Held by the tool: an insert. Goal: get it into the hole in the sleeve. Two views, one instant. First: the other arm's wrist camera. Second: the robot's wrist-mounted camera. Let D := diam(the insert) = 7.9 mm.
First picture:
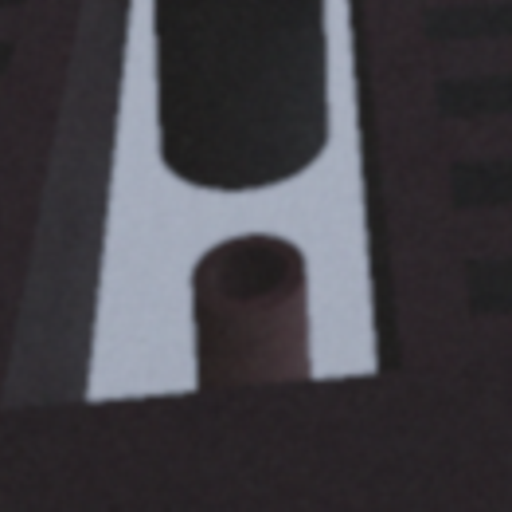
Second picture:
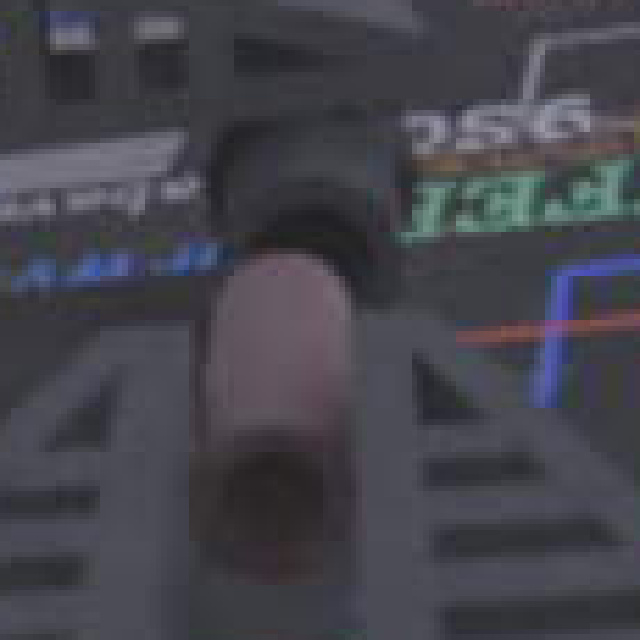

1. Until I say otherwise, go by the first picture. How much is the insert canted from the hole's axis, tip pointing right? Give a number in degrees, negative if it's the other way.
-1
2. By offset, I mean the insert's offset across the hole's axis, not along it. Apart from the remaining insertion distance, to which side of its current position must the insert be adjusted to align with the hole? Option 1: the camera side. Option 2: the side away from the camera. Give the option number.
2
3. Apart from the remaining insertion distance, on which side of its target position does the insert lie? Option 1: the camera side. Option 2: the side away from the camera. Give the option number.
1
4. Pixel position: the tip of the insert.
(248, 271)
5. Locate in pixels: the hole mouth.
(244, 137)
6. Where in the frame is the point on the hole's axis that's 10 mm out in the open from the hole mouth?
(249, 273)
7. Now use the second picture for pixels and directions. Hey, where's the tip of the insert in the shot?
(283, 318)
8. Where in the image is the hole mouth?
(310, 267)
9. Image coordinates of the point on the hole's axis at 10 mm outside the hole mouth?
(309, 324)
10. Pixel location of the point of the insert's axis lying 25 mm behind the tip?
(271, 497)
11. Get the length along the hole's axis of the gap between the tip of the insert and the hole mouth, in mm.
8.7 mm
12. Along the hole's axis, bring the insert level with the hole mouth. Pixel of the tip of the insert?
(285, 269)
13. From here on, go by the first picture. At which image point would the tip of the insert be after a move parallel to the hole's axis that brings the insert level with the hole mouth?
(244, 151)
